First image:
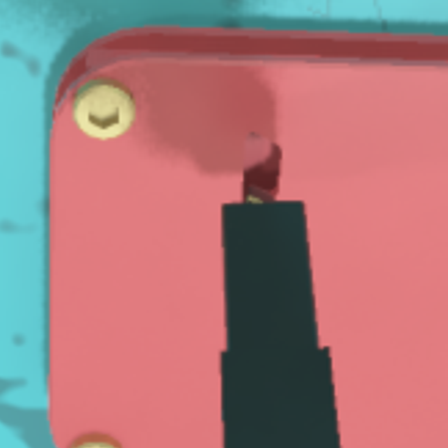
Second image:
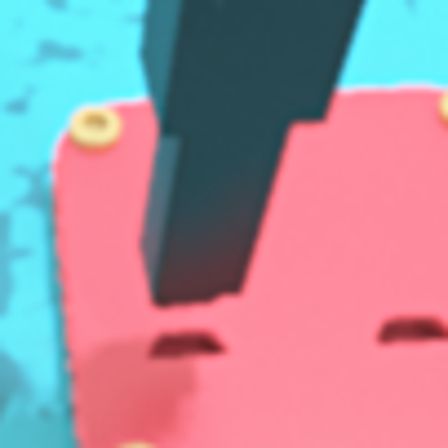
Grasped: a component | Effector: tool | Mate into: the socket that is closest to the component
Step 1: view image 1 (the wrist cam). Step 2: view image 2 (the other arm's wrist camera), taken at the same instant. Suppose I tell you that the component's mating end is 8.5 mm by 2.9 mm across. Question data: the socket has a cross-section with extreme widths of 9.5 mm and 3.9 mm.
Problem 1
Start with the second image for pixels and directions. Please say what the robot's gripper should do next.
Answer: Swing the component's tail end 2° to the left, pivoting on its tip. Turn it 4° clockwise, as seen from its tail end. Shift the component 1.2 mm to the right and 0.9 mm further from the camera. Then push it straight in.
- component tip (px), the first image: (261,209)
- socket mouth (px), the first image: (261,171)
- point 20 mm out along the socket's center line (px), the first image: (270,283)
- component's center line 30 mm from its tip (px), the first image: (275,411)
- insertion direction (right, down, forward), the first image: [-0.02, -0.52, 0.85]
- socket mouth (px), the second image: (186,343)
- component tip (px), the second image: (183,300)
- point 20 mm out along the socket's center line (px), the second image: (206,230)
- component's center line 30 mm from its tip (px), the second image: (230,91)
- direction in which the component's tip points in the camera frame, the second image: [-0.06, 0.44, 0.89]
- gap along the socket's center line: 9.3 mm
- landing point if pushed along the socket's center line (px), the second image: (175,348)
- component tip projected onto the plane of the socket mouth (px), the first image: (257,160)
